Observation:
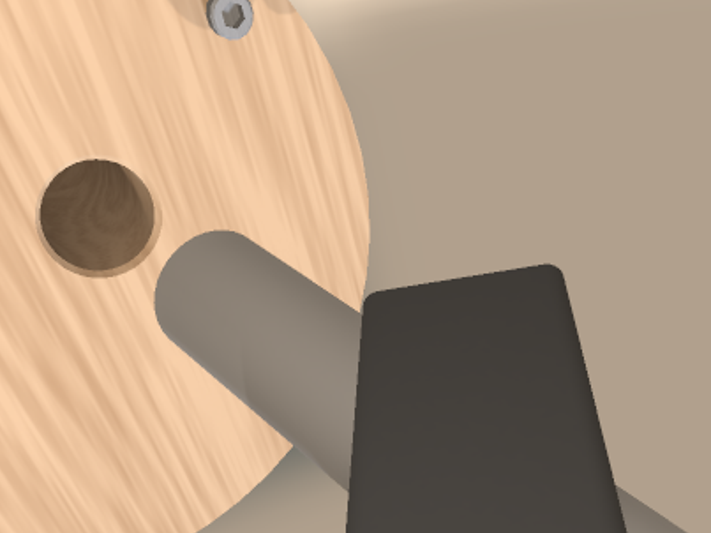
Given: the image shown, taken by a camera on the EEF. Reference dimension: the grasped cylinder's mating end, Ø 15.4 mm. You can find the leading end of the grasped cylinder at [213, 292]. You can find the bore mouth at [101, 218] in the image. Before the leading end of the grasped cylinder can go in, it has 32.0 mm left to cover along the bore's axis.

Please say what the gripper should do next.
Swing the grasped cylinder's tail end 7.0 degrees to the left and 3.7 degrees toward the top of the picture, pivoting on its tip. Move the grasped cylinder 0.003 m to the left and 0.001 m toward the bottom of the picture. Then guide it straight in.
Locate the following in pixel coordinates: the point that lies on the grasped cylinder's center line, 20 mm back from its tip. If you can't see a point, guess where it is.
[310, 365]
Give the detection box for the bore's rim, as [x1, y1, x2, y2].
[41, 161, 156, 272]
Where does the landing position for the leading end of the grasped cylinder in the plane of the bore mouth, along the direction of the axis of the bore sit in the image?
[124, 209]
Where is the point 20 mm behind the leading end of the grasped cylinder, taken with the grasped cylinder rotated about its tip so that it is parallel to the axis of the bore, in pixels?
[289, 362]
